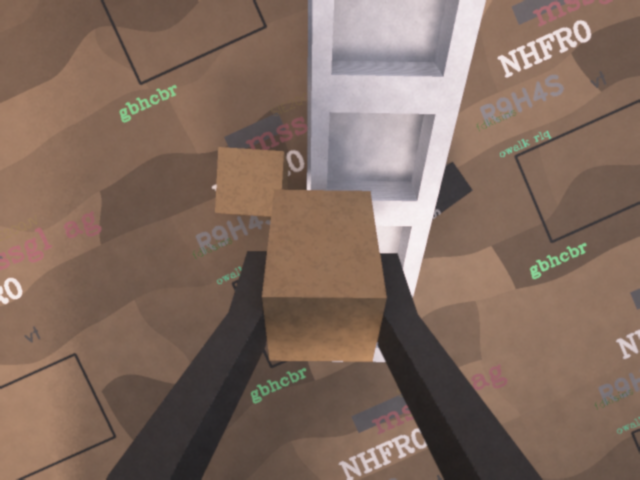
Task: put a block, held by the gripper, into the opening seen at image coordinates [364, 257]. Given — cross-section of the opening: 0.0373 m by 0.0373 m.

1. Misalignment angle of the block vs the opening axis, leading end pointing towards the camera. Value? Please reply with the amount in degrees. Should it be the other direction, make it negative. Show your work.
If it were straight, the block would be seen about 38° from end-on
It's seen about 43° from end-on
Its back end leans 43 - 38 = 5° away from the camera, so its leading end points towards the camera
=> +5

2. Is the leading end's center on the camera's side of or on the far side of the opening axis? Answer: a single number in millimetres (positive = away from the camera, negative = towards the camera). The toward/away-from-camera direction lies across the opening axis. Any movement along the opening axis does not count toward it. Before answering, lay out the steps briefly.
Leading end at (321, 225), opening at (364, 257)
Gap along the axis ≈ 8.8 mm
Pushed straight in, it lands at (321, 212)
Its miss has a component of 48.1 px towards the camera
Scale that way ≈ 1.76 px/mm
Offset = 48.1 / 1.76 = 27.3 mm
=> -27.3

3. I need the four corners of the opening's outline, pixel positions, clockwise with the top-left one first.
(325, 224), (412, 226), (399, 286), (322, 285)

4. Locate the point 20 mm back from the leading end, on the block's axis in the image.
(321, 262)

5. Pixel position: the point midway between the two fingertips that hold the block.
(322, 269)

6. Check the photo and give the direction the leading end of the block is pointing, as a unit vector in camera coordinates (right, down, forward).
[0.00, -0.71, 0.71]

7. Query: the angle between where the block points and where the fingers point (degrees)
6°

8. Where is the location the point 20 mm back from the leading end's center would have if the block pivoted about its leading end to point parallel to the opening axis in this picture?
(321, 259)

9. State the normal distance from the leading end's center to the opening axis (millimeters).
32.4 mm
